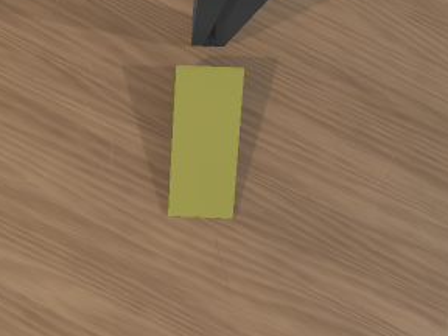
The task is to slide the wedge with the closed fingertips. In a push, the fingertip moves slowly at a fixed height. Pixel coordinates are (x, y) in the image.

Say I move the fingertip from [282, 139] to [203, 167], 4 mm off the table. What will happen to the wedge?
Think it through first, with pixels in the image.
In the image, it goes mostly left.
The center of mass is at [204, 126].
The push's line passes below the center of mass.
Pushing left, below the center of mass, turns it clockwise.
Answer: It slides, and turns clockwise by about 35° (seen from above).
